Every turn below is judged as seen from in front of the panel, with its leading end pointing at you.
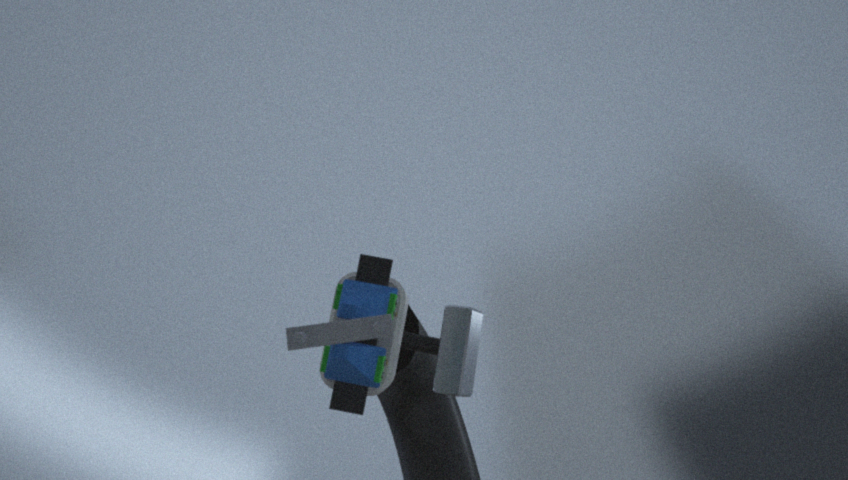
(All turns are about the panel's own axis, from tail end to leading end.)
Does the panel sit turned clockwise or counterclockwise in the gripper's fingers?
Counterclockwise
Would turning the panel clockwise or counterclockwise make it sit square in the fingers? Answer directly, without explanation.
Clockwise
